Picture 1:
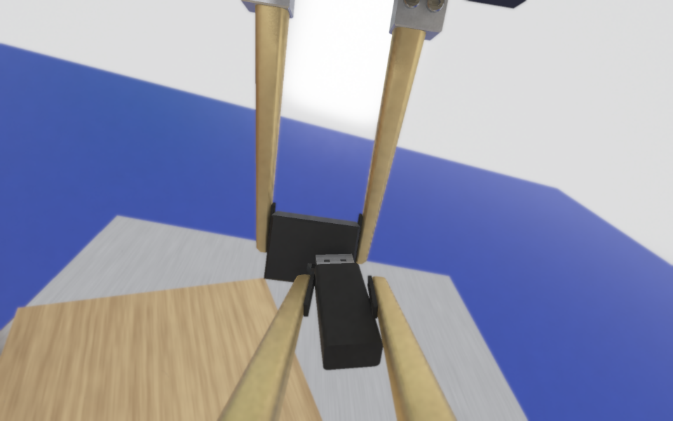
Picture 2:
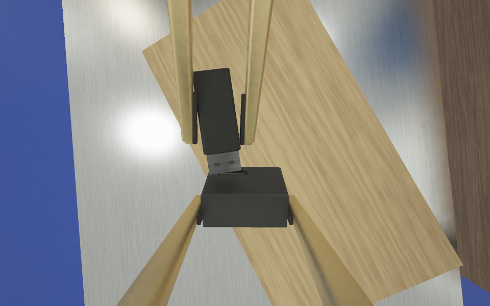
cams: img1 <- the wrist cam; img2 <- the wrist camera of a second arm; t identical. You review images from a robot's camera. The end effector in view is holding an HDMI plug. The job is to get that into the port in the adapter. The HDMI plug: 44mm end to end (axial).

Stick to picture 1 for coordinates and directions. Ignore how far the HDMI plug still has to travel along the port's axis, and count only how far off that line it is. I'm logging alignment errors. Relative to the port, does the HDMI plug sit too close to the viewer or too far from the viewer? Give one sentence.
It sits too close to the viewer.
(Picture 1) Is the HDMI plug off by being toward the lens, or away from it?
Toward the lens, 6.0 mm.
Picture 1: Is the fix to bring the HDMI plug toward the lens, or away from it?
Away from the lens, 6.0 mm.
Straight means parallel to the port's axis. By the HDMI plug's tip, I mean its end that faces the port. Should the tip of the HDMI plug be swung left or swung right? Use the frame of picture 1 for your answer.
It should be swung right.
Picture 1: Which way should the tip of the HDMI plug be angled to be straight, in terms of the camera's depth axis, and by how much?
Away from the camera, 22°
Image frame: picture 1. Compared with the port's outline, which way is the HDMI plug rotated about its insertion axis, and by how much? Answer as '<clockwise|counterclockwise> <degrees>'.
counterclockwise 7
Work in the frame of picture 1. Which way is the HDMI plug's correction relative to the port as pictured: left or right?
Left
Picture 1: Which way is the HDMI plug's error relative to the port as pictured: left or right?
Right
